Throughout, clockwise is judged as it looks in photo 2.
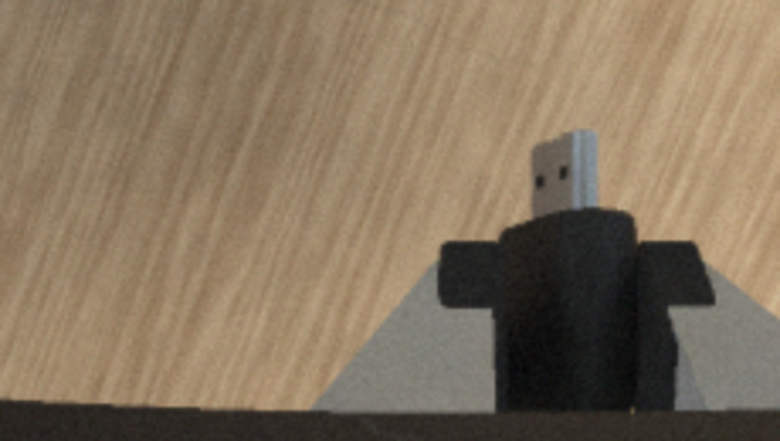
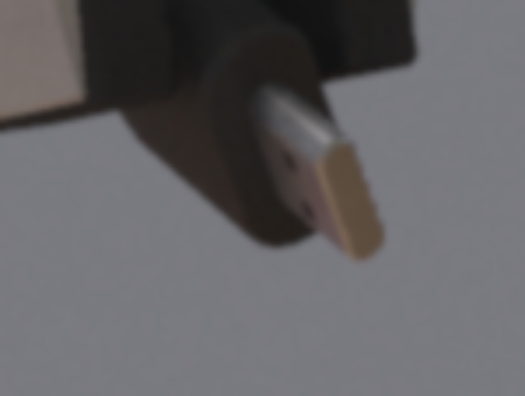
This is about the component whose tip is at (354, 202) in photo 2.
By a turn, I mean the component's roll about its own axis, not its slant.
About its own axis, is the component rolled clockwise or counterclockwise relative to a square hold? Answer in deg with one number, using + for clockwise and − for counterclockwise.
-29

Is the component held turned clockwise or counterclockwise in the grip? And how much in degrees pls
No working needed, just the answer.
counterclockwise, 29 degrees
